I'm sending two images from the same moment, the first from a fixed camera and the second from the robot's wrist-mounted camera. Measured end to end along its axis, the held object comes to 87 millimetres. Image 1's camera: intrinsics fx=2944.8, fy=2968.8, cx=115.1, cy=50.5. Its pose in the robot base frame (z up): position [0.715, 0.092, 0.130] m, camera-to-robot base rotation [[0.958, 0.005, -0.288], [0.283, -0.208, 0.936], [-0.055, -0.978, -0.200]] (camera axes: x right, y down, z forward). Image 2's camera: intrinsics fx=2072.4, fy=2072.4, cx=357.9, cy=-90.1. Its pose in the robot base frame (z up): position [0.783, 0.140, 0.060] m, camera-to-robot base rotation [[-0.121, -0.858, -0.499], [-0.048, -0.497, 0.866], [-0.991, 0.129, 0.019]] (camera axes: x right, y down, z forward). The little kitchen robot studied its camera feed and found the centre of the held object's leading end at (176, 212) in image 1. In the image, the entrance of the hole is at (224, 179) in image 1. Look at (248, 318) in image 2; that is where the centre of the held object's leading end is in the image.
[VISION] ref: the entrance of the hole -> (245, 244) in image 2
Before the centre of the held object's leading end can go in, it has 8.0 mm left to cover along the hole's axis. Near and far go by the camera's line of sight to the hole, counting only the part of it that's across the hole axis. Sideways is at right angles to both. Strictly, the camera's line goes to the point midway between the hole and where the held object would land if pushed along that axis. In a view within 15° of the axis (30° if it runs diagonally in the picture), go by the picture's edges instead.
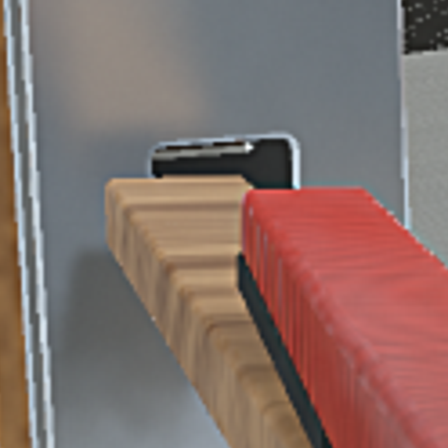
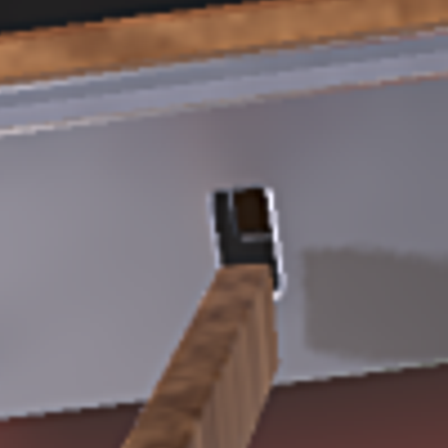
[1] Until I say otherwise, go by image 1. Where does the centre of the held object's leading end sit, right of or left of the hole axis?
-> Left
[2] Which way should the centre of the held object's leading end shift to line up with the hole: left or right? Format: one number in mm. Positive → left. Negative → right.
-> -4
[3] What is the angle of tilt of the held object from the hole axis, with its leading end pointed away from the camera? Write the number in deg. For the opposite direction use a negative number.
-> 5
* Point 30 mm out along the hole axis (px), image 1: (291, 292)
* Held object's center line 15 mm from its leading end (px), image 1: (203, 246)
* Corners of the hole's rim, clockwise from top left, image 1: (151, 149), (292, 138), (295, 208), (155, 220)
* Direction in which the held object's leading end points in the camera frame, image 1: [-0.10, -0.09, 0.99]
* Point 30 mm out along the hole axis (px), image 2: (224, 354)
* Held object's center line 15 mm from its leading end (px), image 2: (220, 379)
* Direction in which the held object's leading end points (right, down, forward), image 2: [0.10, -0.14, 0.98]
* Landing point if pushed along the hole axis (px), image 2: (253, 290)
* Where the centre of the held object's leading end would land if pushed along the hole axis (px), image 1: (162, 185)
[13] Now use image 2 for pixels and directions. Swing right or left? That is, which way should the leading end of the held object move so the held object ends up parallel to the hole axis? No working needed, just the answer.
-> Left
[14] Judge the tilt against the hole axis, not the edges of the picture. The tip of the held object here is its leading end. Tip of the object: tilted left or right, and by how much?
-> Right by 6°
